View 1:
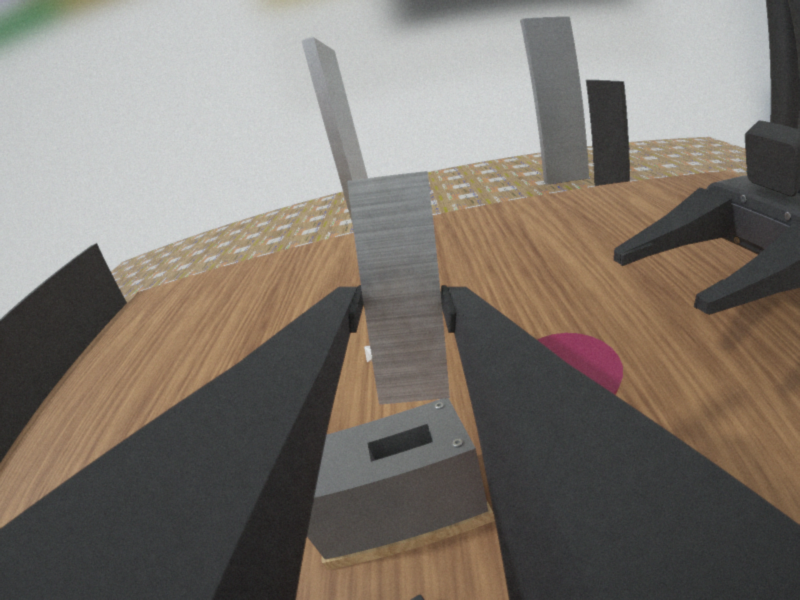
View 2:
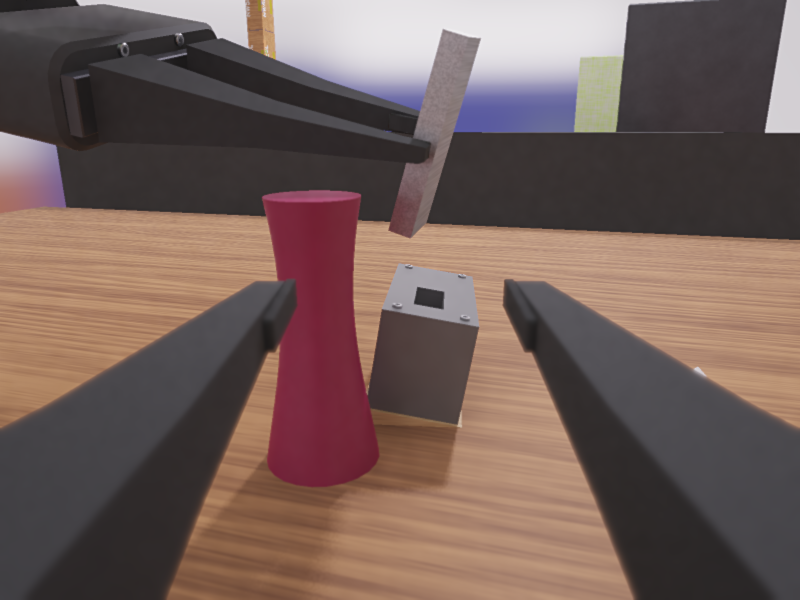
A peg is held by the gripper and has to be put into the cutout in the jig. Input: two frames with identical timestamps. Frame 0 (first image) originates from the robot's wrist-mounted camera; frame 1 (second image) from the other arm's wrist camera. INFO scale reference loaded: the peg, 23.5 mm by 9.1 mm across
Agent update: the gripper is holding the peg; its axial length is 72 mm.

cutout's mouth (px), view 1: (400,442)
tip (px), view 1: (414,395)
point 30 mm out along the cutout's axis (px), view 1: (379,384)
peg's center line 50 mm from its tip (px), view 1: (396,247)
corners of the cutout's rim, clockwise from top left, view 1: (367,442), (427,423), (434,441), (370,461)
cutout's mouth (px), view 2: (429,297)
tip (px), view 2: (408,226)
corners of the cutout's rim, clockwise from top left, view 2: (417,286), (444,291), (443,309), (413,304)
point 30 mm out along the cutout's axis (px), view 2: (442,228)
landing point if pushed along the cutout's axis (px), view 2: (395,298)
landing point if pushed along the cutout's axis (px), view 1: (432,455)
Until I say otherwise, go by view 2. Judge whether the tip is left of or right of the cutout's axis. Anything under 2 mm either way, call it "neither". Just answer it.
left
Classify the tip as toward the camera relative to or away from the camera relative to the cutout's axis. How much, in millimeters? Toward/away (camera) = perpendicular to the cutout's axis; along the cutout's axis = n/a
toward, 10.4 mm
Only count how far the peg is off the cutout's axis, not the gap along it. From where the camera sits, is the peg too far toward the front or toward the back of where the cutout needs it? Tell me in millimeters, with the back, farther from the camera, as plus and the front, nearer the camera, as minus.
-10.4 mm
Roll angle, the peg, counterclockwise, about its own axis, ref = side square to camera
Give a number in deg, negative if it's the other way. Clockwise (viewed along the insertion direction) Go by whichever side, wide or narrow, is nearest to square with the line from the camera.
-12
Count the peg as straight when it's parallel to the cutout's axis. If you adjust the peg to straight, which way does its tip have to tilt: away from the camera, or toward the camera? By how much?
Toward the camera, 9 degrees
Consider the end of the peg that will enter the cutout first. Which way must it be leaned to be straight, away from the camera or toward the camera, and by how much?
Toward the camera, 9°
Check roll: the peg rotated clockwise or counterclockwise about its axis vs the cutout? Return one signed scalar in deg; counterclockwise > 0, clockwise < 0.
-11
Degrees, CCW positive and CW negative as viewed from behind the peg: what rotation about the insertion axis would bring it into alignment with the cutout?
11°
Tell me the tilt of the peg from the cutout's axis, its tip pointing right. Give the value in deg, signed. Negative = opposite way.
-6
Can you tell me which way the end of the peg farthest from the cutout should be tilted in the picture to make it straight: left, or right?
Left
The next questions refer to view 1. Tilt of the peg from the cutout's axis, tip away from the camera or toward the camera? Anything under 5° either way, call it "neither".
toward
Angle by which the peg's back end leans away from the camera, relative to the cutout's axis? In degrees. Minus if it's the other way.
6
